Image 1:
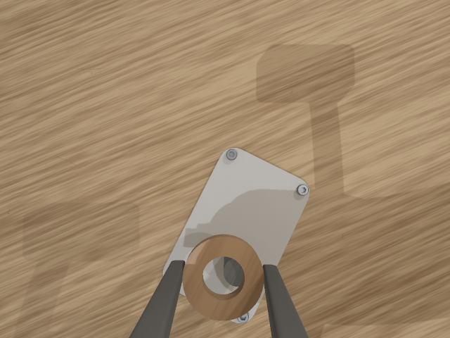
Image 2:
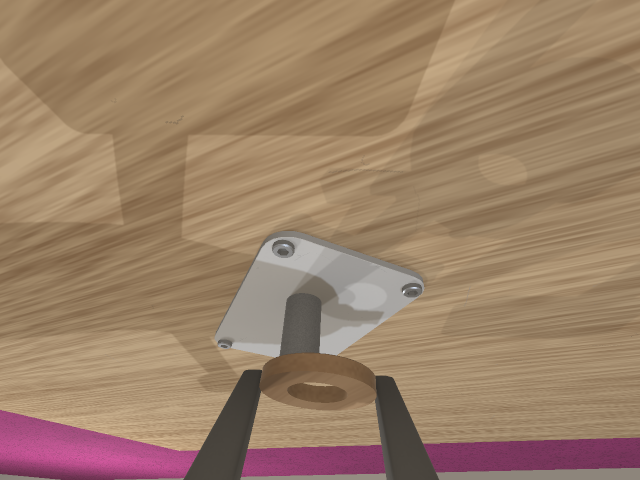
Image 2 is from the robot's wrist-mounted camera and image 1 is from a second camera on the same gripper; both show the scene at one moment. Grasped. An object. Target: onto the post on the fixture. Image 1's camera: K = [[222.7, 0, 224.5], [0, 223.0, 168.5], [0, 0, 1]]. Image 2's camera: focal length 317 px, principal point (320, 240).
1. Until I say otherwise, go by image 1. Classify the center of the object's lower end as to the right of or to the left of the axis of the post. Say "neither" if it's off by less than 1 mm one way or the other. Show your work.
Leading end at (223, 273), post at (237, 272)
Gap along the axis ≈ 2.4 mm
Pushed straight on, it lands at (223, 271)
Its miss has a component of 14.0 px to the left
Scale that way ≈ 2.19 px/mm
Offset = 14.0 / 2.19 = 6.4 mm
Answer: Left
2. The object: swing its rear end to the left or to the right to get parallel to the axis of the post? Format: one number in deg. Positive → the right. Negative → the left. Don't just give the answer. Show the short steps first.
Leading end at (223, 273)
10 mm back along its center line: (223, 283)
If it were straight, that would be at (222, 283)
The difference has a component of 0.8 px to the right
At about 2.5 px/mm, that's 0.8 / 2.5 = 0.3 mm
Its rear end leans asin(0.3 / 10) = 2° that way, so its leading end points to the left
Answer: -2
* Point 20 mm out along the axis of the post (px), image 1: (239, 292)
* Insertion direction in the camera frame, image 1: [0.01, 0.09, 1.00]
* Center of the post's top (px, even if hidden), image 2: (298, 367)
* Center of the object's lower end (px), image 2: (318, 376)
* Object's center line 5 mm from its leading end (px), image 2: (317, 393)
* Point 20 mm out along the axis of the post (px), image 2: (292, 442)
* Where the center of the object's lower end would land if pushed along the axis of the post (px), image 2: (319, 368)
